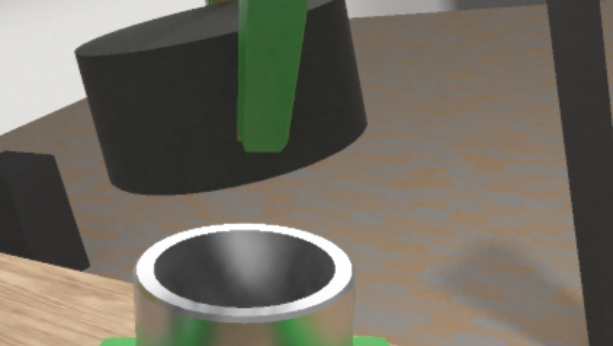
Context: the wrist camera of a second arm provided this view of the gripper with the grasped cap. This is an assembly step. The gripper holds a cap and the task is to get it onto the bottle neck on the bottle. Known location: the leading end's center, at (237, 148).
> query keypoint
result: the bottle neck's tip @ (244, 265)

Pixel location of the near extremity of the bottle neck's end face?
(244, 316)

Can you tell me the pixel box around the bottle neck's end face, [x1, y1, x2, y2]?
[137, 224, 351, 315]

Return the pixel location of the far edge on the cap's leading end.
(239, 118)

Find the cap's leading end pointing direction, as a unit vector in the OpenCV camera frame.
[0.21, 0.93, 0.30]

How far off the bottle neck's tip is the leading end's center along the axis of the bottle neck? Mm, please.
14.6 mm

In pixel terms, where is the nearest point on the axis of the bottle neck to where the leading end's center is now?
(244, 158)

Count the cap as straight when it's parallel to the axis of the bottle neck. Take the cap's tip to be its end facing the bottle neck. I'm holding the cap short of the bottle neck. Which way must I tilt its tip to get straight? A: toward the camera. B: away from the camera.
B

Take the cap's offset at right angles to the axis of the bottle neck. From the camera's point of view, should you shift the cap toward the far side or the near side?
The near side

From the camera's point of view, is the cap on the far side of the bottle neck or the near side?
The far side

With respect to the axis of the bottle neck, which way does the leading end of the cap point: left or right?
right

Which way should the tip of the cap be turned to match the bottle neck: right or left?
Left
